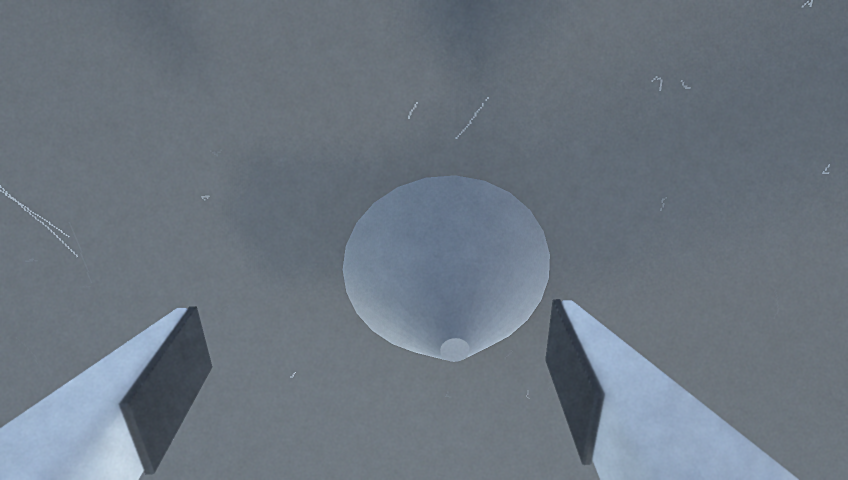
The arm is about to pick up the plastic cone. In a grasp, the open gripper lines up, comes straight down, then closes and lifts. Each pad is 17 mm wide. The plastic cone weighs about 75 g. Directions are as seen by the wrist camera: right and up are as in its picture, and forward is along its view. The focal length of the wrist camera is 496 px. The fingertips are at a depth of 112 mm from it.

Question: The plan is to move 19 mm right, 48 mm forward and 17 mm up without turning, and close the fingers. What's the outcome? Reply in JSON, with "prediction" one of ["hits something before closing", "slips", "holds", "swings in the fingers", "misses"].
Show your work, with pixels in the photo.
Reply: Open fingertips: [331, 253] and [570, 248]
Their height above the table: 24 mm
Way in: clear.
The fingers overlap it by 10 mm from their tips.
They meet a corner or a slope.
That's too steep for friction to hold.
Answer: {"prediction": "slips"}

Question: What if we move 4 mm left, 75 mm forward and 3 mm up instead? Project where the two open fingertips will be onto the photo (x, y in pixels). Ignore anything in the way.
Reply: [282, 289] and [487, 285]

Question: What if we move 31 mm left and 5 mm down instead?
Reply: [66, 360] and [410, 353]

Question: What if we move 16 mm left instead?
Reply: [133, 336] and [476, 330]

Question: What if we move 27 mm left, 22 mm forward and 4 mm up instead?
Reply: [139, 306] and [426, 301]

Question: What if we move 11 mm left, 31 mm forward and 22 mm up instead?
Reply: [216, 238] and [484, 233]

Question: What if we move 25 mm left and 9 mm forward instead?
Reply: [116, 330] and [435, 323]

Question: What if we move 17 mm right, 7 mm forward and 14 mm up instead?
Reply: [289, 270] and [612, 264]

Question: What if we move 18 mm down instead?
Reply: [205, 419] and [548, 412]
